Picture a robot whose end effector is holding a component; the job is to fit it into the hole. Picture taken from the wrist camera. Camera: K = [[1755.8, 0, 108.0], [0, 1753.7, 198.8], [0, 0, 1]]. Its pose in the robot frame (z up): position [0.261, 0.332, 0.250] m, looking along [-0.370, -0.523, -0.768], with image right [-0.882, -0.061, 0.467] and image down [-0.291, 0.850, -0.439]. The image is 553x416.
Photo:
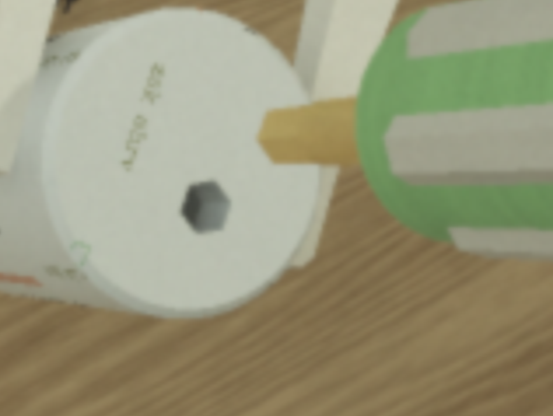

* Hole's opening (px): (205, 207)
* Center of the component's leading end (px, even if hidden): (282, 135)
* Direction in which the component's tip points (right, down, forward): [-0.39, 0.00, 0.92]
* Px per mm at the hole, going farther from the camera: 7.0
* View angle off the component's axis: 29°
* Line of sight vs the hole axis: 26°
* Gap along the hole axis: 25.7 mm
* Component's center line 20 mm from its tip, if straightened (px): (374, 129)

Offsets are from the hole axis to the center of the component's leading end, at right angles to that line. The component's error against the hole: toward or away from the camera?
Toward

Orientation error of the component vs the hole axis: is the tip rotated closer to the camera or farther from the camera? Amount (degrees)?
0°

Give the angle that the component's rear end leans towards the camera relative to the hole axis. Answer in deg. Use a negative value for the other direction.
0

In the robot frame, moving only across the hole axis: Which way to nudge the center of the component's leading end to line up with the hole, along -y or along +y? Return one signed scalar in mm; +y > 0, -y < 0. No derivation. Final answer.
6.3

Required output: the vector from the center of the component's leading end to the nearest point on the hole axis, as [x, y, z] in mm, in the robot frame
[-5.1, 6.3, -3.3]

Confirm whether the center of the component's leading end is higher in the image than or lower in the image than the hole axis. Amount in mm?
8.4 mm higher

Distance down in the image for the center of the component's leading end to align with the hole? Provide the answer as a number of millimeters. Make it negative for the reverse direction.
8.4

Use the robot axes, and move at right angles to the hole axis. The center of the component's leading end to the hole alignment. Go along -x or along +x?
-x
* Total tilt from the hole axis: 0°
